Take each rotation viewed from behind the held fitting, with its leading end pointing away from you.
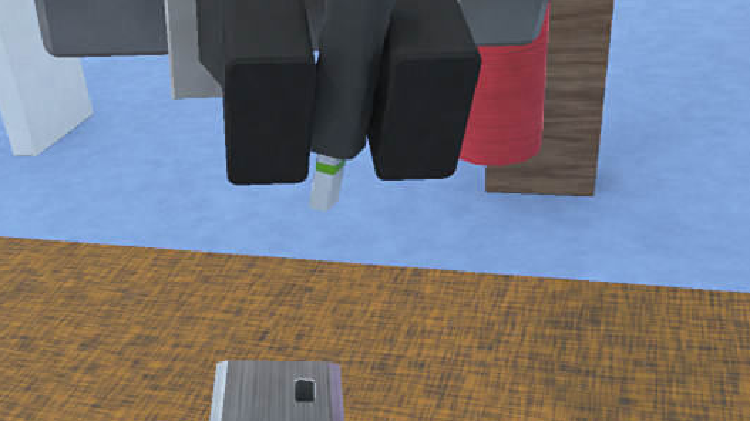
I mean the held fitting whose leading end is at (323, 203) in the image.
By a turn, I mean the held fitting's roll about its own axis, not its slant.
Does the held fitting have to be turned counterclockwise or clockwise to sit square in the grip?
Counterclockwise
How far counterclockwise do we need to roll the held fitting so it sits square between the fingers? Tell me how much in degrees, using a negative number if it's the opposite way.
+27
